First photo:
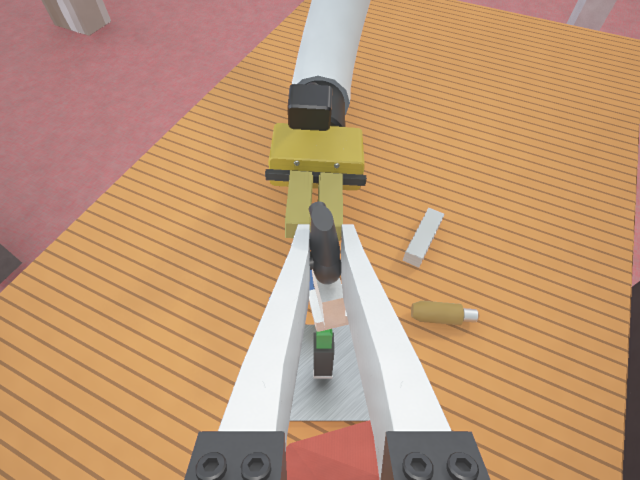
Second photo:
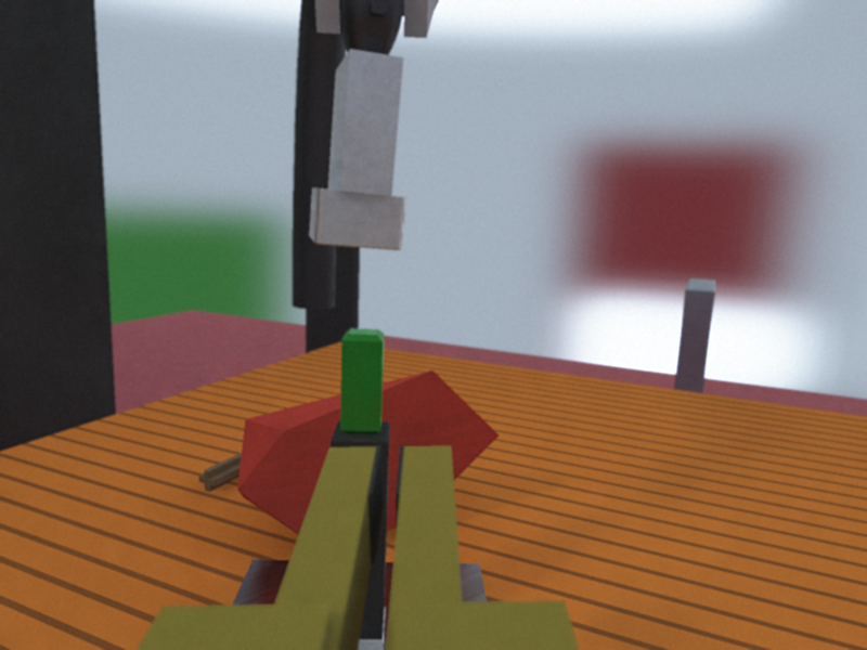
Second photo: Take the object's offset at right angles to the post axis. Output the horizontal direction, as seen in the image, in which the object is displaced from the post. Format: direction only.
left

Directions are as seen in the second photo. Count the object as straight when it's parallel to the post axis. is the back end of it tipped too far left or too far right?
right

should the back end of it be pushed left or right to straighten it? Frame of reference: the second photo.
left
